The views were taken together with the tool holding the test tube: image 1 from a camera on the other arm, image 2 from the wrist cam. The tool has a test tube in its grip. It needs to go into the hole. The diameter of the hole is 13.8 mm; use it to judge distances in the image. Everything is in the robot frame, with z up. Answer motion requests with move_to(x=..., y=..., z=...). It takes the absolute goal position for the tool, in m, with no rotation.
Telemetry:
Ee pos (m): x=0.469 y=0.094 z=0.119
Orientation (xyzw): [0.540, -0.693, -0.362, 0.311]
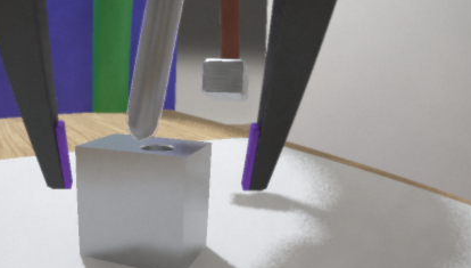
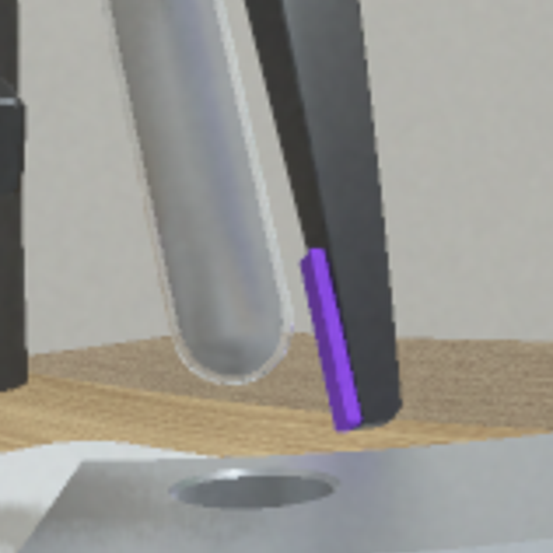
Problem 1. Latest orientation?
[0.540, -0.693, -0.362, 0.311]
